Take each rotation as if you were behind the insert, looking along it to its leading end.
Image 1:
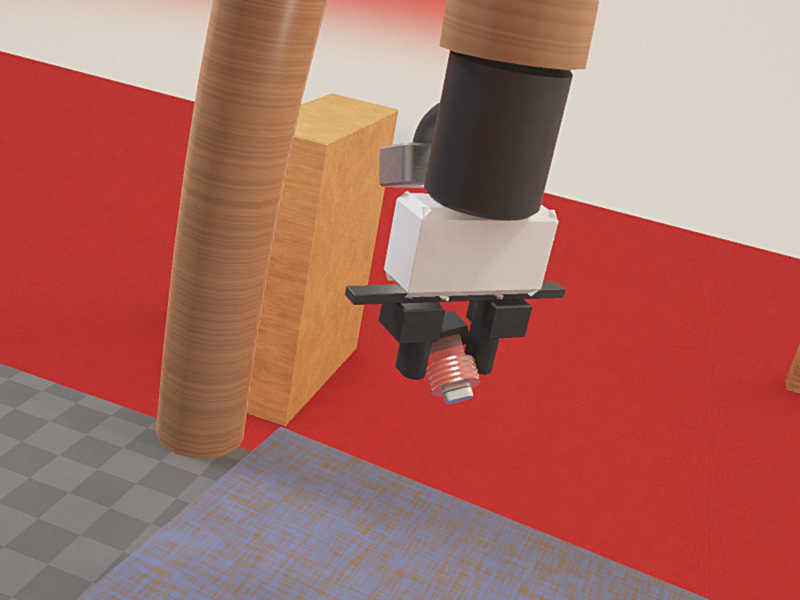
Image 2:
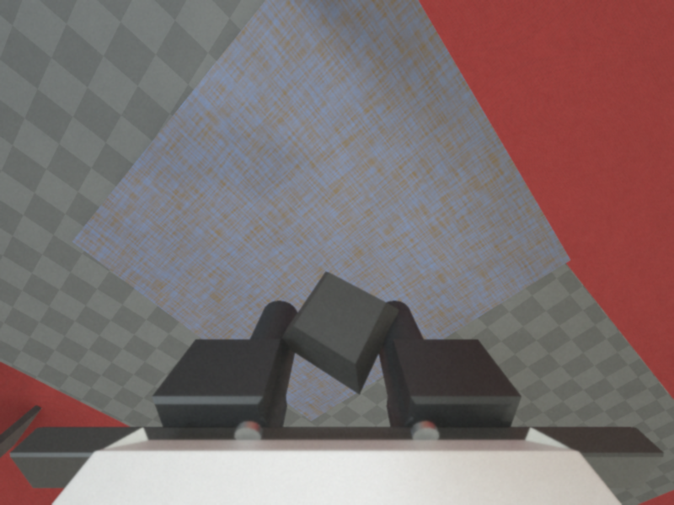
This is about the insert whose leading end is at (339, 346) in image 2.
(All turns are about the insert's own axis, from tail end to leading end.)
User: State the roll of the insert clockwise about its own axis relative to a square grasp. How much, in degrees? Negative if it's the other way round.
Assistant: +30.2

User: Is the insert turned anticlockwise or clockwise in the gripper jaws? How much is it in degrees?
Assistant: 30.2° clockwise

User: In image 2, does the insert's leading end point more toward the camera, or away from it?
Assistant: Away
